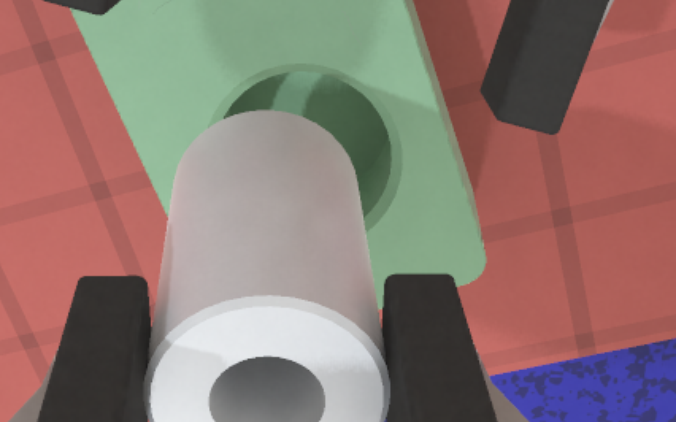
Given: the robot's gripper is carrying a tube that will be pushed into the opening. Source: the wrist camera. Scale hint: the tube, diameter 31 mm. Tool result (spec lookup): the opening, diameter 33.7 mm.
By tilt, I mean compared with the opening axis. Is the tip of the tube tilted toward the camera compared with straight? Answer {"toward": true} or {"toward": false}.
{"toward": true}

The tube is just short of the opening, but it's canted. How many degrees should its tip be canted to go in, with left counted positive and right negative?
-7°

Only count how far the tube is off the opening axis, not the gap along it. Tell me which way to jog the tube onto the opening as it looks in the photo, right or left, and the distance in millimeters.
Right, 5.0 millimeters

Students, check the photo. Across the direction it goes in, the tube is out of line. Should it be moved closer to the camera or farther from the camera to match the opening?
Farther

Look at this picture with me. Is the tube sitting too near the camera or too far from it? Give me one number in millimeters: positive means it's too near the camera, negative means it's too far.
+2.1 mm
